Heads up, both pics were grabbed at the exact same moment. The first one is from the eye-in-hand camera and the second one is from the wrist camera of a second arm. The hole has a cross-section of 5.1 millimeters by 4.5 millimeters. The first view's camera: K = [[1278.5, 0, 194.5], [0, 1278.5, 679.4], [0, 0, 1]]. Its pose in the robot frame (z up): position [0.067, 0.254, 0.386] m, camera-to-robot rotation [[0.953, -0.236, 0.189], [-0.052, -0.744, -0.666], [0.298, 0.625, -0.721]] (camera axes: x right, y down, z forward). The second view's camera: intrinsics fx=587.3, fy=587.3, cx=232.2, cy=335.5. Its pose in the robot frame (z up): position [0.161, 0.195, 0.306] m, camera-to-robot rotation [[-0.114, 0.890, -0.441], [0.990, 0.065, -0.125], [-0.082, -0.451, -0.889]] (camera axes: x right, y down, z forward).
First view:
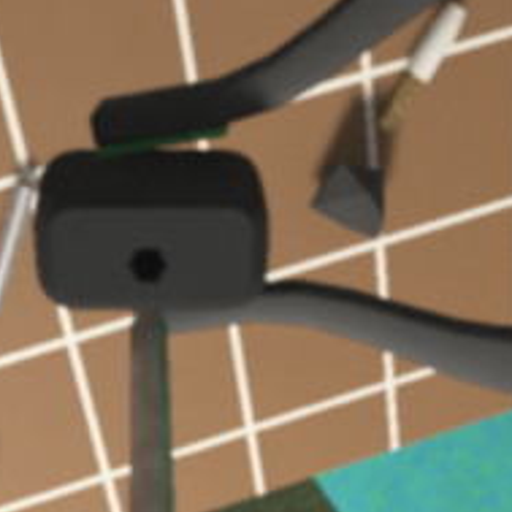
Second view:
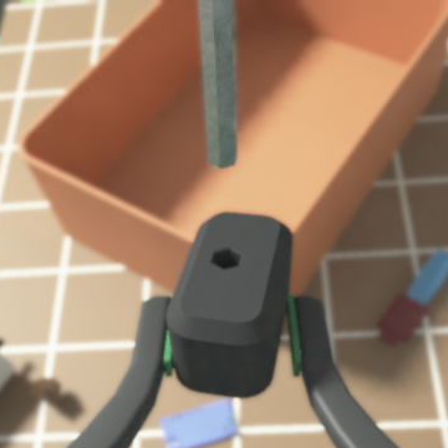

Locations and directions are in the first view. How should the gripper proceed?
It's lined up and straight, so guide it straight in.
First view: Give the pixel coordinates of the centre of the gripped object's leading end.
(148, 322)
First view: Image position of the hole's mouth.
(147, 264)
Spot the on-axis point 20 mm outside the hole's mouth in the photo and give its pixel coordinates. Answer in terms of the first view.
(149, 329)
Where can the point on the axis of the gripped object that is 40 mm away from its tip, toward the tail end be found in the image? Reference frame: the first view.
(151, 496)
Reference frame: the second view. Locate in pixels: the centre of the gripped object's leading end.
(223, 161)
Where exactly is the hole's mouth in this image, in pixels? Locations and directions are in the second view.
(226, 258)
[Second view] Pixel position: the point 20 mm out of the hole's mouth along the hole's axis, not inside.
(222, 149)
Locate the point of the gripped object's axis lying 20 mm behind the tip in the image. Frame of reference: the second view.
(217, 10)
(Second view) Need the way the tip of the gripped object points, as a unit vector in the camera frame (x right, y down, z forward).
[0.02, 0.67, 0.74]
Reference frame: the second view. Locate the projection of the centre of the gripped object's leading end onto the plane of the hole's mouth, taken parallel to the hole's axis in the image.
(226, 258)
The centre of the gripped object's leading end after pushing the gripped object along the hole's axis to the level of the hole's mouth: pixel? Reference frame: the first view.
(147, 264)
